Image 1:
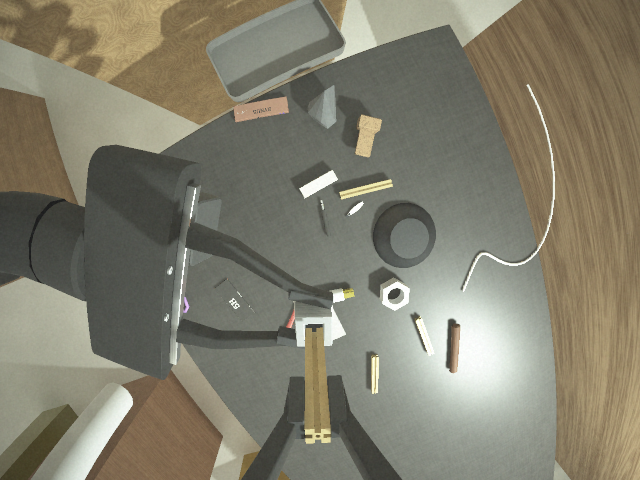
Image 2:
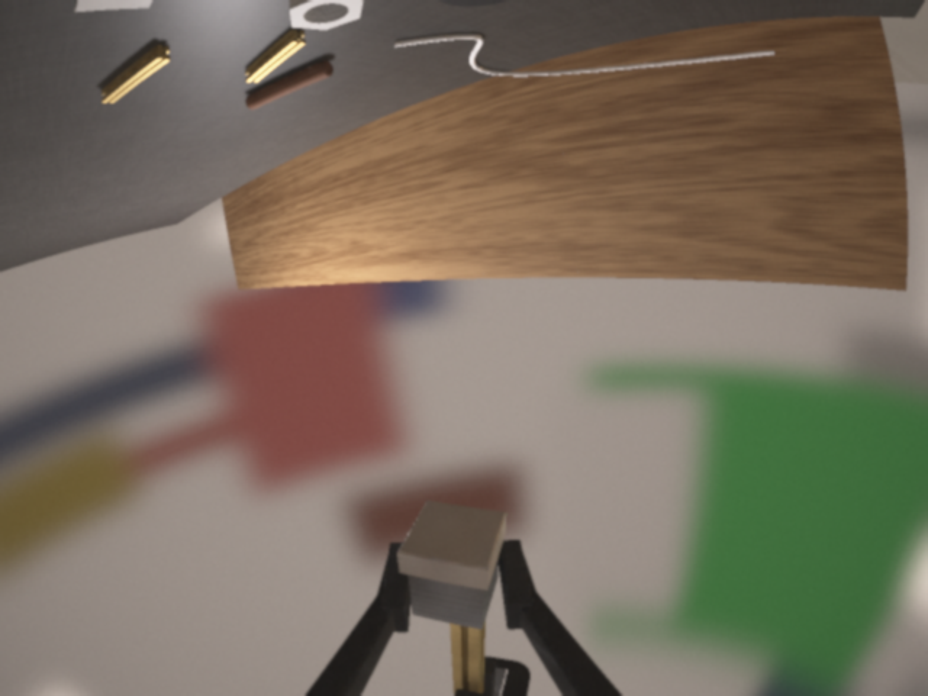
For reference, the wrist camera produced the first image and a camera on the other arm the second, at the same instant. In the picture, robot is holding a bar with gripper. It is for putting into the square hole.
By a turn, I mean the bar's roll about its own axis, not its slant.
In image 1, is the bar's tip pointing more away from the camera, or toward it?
Away
